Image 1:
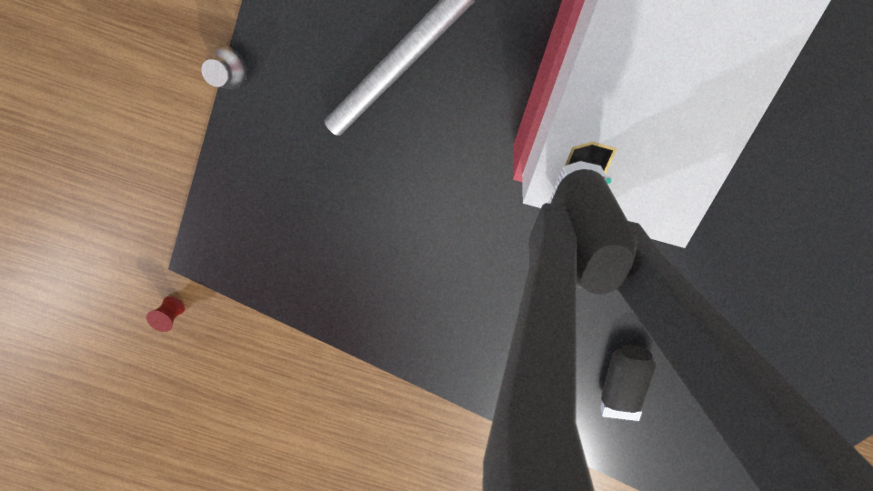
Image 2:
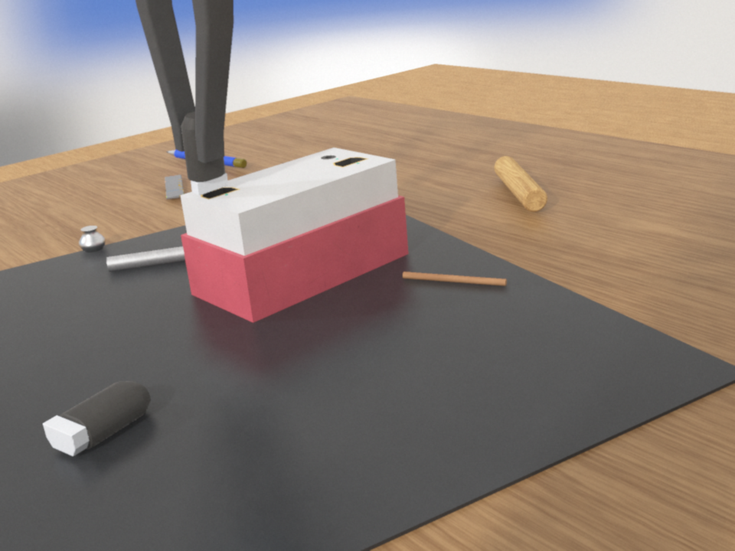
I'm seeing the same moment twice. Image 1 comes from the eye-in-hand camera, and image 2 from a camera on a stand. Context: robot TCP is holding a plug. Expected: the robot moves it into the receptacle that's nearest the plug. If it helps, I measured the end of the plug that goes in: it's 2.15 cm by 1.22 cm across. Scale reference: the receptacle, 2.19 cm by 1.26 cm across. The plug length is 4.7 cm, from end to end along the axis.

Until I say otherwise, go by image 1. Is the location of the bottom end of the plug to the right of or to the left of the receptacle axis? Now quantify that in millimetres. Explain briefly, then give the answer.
Tip at x=571, y=188, receptacle at x=583, y=173
Gap along the axis ≈ 4.0 mm
Pushed straight in, it lands at x=570, y=184
Its miss has a component of 14.8 px left
Scale that way ≈ 2.93 px/mm
Offset = 14.8 / 2.93 = 5.1 mm
=> 5.1 mm left
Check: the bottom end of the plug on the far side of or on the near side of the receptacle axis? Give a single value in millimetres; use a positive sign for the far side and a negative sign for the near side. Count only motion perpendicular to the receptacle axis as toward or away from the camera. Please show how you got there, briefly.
Image 1: tip at x=571, y=188, receptacle at x=583, y=173
Image 2: tip at x=208, y=187, receptacle at x=218, y=192
Let g be the gap along the axis, d the offset away from image 1's camera, and s the offset to the right in image 1
s ≈ -5.0 mm
In image 1 it looks 3.9 mm out along the axis: 0.41 g + 0.91 d + 0.03 s = 3.9
In image 2 it looks 3.8 mm out along the axis: 0.96 g - 0.25 d - 0.12 s = 3.8
Solving: g = 4.0 mm, d = 2.6 mm
=> 2.6
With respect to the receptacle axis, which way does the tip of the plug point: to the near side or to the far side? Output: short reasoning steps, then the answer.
If it were straight, the plug would be seen about 25° from end-on
It's seen about 31° from end-on
Its tail end leans 31 - 25 = 6° to the far side, so its tip points to the near side
=> Near side
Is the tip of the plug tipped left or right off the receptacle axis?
Left
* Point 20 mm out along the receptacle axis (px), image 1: x=590, y=198
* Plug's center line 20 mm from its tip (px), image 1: x=584, y=218
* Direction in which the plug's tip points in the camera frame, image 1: [0.01, -0.56, 0.83]
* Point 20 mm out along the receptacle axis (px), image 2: x=213, y=161
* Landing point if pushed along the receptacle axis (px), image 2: x=209, y=193
